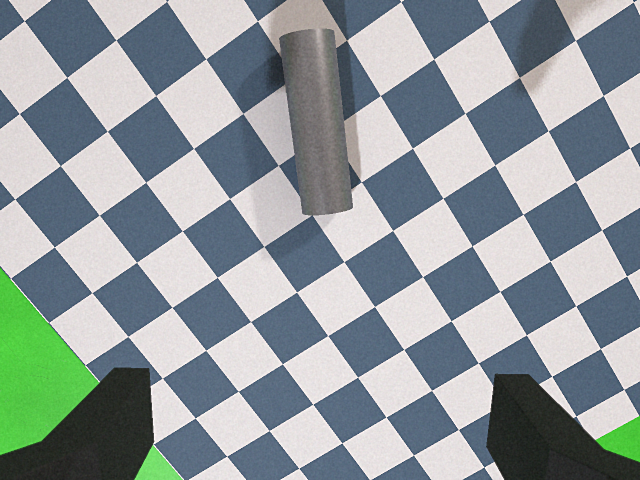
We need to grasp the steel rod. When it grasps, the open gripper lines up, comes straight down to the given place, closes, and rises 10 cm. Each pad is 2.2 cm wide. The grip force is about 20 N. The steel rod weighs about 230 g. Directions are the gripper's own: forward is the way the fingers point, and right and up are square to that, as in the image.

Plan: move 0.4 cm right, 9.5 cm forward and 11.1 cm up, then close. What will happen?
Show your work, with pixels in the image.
Open fingertips: (225, 34) and (444, 39)
Their height above the table: 0.9 cm
Way in: clear.
The fingers overlap it by 1.4 cm from their tips.
Width at the pads: 2.2 cm
Once gripped, the pads press on it head-on.
Weight: about 230 g
Center of mass: (317, 126), 3.3 cm horizontally from the middle of where it's gripped
The pads can hold that.
Answer: It's held firmly, and lifts cleanly.
